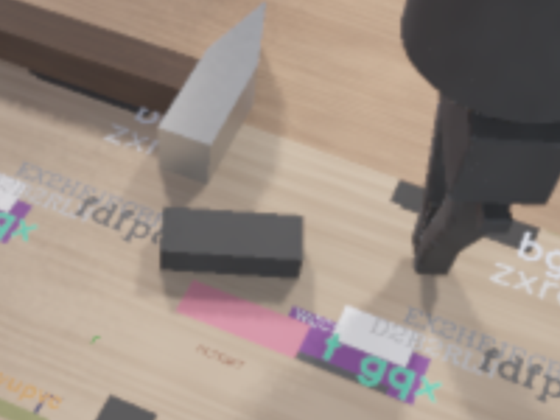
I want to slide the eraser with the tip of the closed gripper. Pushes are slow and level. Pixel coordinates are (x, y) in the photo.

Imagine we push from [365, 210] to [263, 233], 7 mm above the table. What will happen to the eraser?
It slides along with almost no turn.
